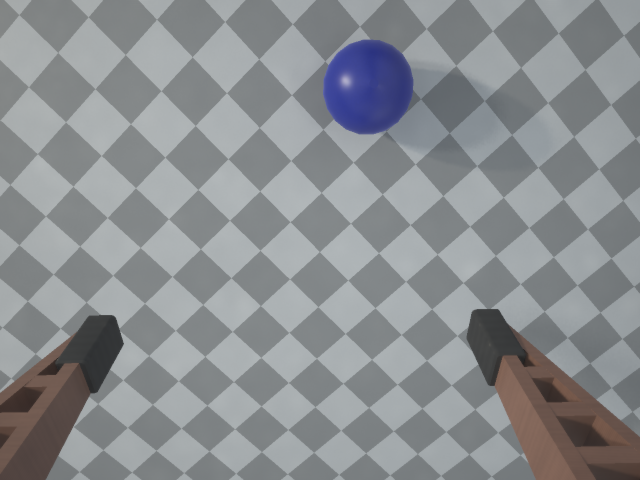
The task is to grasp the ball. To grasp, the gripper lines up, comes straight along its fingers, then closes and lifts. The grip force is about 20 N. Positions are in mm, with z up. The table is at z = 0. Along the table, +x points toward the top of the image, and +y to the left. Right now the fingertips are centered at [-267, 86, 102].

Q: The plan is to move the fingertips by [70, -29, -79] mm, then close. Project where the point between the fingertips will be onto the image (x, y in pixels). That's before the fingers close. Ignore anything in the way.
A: [368, 90]

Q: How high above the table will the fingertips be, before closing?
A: 23 mm

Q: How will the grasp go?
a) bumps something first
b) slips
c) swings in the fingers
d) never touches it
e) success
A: e
